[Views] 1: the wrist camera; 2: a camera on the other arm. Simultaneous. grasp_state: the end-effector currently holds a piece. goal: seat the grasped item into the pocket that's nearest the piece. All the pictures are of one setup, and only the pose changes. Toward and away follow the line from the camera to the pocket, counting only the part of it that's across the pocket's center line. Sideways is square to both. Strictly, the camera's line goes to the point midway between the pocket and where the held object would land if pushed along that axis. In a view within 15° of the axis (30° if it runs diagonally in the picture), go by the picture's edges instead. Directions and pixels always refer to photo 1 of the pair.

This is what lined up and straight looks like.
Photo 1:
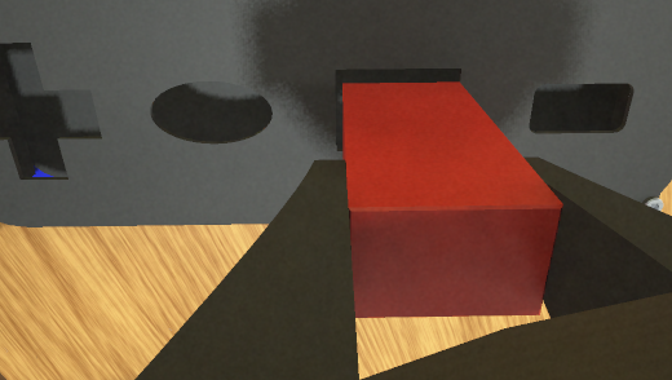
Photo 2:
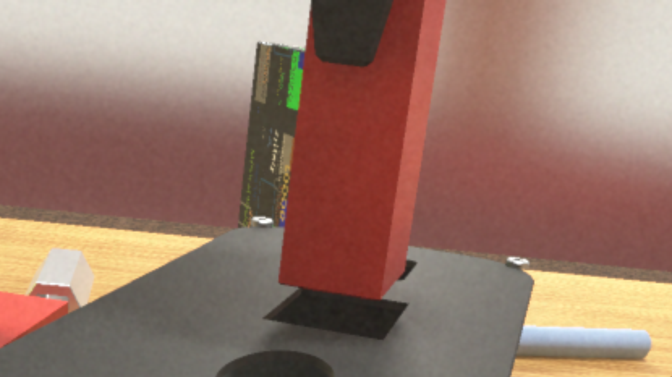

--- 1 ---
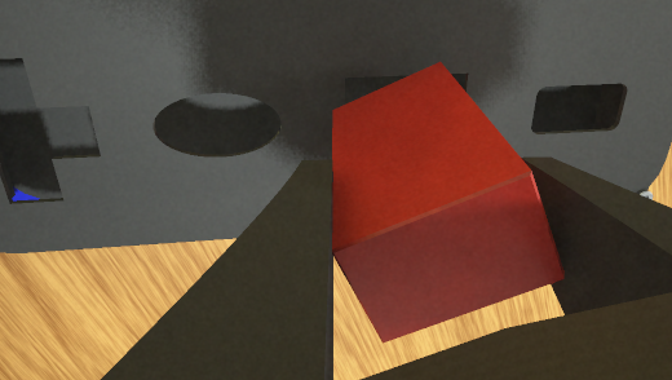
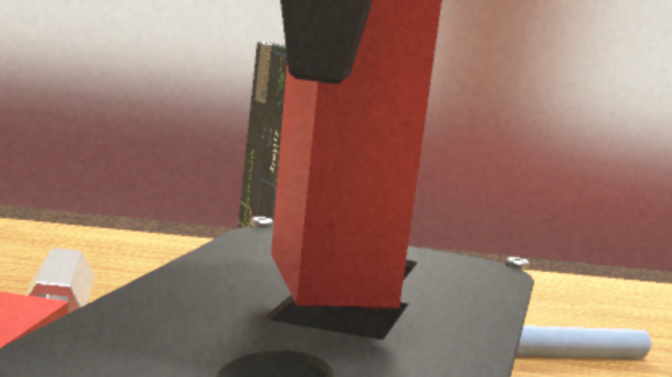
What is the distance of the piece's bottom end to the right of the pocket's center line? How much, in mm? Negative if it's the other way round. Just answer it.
-3.2

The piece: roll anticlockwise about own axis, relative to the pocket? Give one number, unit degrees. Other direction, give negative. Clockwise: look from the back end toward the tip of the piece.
+24

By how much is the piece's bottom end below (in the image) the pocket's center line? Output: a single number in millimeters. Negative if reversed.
-1.9

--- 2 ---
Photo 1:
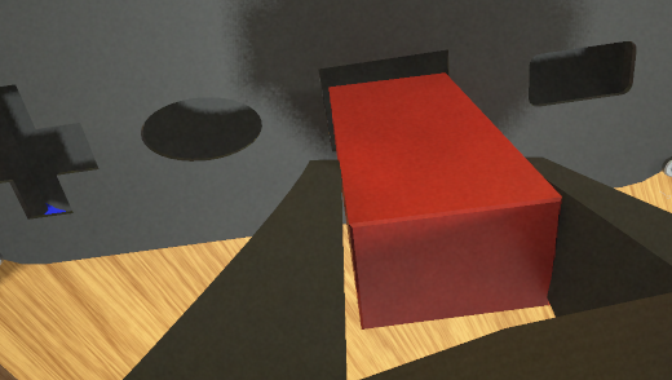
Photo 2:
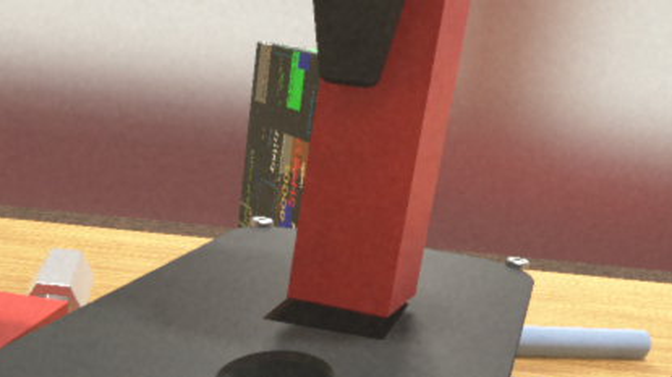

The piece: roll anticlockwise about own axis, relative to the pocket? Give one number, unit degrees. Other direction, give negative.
-2

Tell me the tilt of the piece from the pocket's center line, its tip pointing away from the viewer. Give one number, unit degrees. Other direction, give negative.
-2

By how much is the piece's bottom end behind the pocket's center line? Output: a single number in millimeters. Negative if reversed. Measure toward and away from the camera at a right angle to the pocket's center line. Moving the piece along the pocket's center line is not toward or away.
+2.6

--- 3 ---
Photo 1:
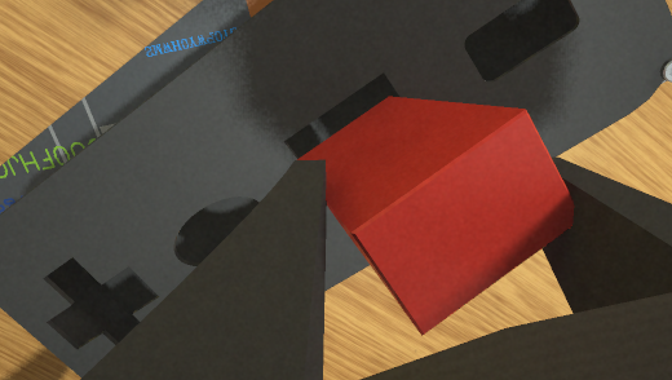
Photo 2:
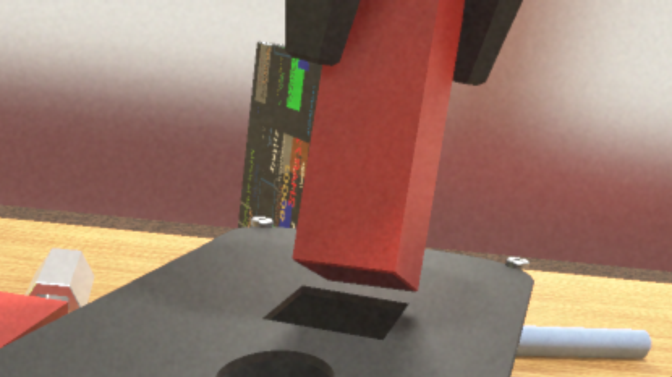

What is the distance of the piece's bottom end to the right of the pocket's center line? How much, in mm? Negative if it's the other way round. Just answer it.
+1.6

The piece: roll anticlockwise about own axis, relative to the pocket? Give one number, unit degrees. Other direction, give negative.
-3

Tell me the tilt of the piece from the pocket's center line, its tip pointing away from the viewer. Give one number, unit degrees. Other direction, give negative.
+11

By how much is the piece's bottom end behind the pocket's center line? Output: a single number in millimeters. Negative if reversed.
+2.4
